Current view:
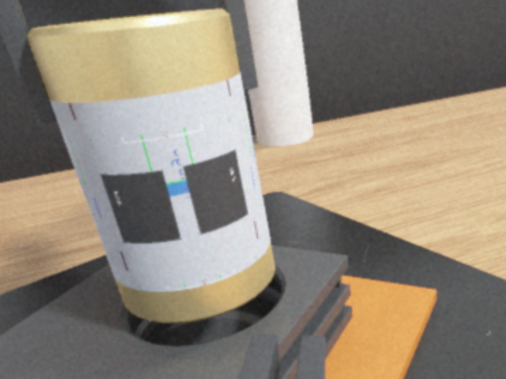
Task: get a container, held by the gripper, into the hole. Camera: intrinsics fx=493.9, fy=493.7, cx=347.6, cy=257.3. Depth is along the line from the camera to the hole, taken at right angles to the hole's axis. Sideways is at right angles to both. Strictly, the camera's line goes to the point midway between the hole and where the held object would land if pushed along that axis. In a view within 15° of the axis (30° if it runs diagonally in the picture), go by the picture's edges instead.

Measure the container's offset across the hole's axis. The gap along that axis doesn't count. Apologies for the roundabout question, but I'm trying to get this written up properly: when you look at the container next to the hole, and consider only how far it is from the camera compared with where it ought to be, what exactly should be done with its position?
Move it farther from the camera
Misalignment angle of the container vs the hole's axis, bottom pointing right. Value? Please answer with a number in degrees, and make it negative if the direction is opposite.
0
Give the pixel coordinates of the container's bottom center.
(202, 281)
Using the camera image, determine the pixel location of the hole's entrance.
(205, 293)
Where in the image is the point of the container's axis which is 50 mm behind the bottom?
(173, 173)
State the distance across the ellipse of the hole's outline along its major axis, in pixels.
159 px
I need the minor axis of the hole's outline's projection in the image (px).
79 px
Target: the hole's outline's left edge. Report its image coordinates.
(125, 314)
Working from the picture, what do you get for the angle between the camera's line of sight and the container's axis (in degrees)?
62 deg
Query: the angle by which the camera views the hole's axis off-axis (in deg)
59 deg
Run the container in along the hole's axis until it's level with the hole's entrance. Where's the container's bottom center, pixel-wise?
(205, 296)
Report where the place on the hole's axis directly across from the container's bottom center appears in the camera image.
(202, 279)
